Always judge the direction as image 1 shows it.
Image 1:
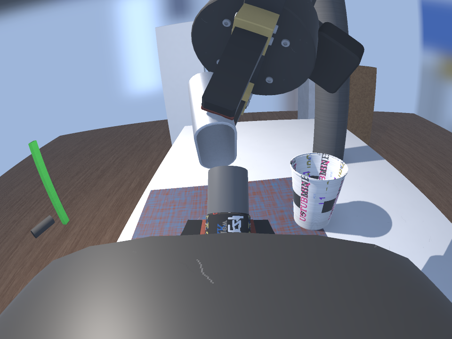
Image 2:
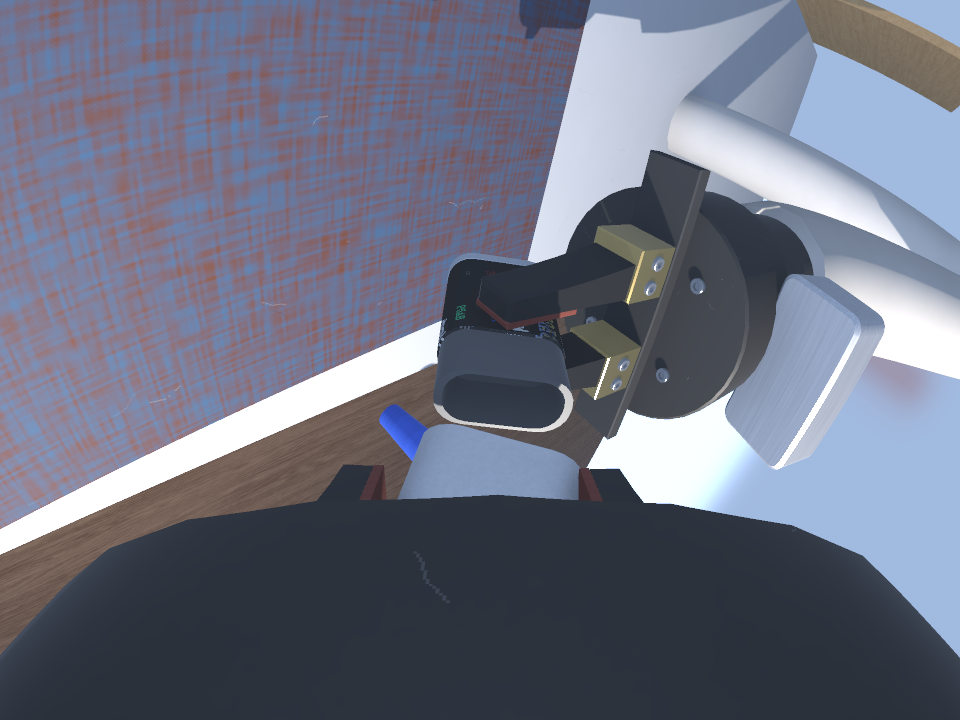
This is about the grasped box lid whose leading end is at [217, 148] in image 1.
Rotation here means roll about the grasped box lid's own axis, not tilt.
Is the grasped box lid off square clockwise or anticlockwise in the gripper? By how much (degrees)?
Anticlockwise, 7.2 degrees
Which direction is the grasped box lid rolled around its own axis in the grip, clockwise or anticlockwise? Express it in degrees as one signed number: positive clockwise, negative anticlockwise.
-7.2
